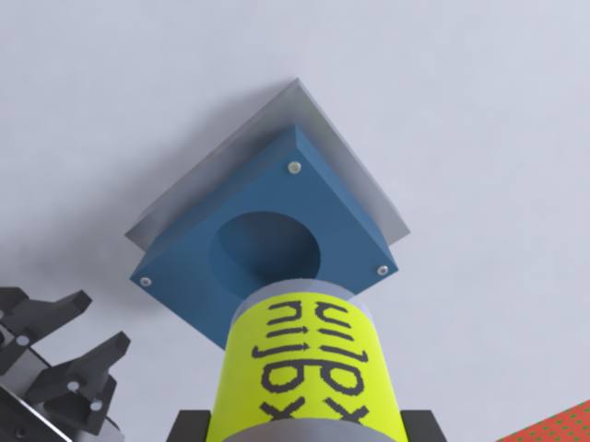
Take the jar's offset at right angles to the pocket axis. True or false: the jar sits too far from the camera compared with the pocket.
False

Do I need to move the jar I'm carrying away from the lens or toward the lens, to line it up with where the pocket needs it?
I need to move it away from the lens.

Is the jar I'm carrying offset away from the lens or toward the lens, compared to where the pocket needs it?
It's offset toward the lens.

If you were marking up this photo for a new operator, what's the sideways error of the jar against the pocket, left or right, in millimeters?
Right, 14.4 mm

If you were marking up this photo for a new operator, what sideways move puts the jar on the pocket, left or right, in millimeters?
Left, 14.4 mm
